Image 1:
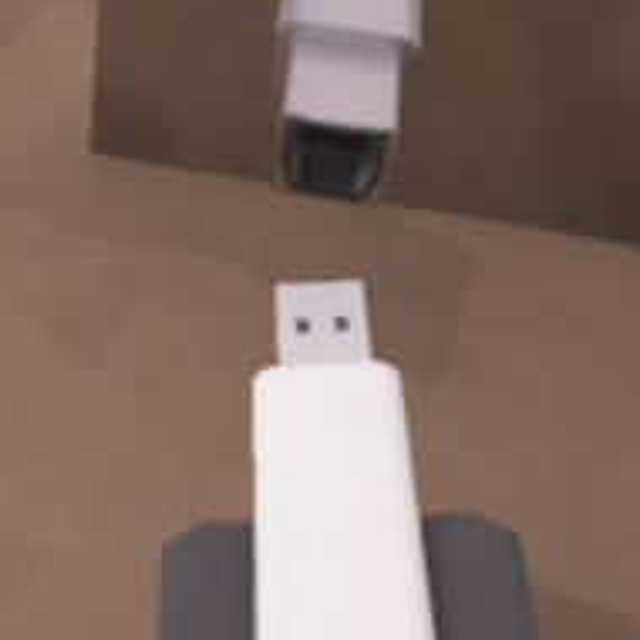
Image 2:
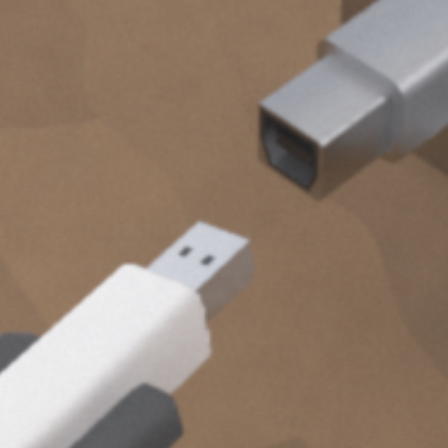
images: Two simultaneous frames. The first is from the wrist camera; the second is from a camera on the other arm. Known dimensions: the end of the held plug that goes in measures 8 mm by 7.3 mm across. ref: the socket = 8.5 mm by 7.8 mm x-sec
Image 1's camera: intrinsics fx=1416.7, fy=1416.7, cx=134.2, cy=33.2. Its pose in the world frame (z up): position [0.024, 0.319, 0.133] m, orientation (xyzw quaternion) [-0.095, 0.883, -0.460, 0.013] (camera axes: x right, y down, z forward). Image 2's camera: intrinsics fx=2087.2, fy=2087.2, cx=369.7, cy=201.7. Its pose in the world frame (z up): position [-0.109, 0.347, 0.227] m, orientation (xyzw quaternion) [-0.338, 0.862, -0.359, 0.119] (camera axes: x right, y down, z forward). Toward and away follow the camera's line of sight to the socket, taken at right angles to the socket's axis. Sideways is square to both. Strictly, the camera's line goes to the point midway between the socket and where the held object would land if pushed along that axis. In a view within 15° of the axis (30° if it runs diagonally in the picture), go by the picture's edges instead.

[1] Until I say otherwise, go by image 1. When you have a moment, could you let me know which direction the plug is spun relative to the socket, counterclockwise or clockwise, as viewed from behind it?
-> Counterclockwise
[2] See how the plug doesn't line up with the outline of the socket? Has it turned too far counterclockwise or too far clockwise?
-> counterclockwise
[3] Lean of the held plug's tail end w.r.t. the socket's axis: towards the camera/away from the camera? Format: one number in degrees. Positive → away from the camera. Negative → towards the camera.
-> -1
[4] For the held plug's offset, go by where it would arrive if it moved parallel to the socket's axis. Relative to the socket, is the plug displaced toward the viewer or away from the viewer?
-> Away from the viewer
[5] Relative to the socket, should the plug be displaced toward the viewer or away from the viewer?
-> Toward the viewer
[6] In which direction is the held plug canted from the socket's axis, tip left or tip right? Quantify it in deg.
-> Left, 7 degrees
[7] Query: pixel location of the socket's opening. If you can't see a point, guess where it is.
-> (332, 161)
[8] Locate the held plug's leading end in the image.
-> (321, 309)
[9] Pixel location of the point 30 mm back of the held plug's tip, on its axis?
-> (341, 584)
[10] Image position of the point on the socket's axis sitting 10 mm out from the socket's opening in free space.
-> (325, 229)
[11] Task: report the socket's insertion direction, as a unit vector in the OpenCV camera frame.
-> [0.18, -0.56, 0.81]
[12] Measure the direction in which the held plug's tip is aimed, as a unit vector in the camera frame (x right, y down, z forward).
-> [0.06, -0.55, 0.83]
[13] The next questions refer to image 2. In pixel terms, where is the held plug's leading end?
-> (229, 252)
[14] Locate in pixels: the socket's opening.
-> (289, 152)
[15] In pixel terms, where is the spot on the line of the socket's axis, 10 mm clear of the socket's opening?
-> (233, 193)
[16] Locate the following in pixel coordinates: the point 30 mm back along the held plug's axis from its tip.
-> (72, 398)
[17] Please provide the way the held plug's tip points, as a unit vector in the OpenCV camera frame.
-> [0.57, -0.55, 0.61]
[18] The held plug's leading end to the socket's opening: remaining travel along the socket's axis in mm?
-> 12 mm
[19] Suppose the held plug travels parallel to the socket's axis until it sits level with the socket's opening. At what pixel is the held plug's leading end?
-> (294, 204)
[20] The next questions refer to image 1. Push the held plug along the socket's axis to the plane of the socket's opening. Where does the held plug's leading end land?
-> (329, 226)
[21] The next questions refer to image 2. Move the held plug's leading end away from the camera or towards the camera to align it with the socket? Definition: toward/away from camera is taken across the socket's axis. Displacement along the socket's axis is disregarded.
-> Towards
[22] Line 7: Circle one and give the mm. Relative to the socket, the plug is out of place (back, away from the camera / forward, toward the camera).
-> Back, away from the camera, 7 mm
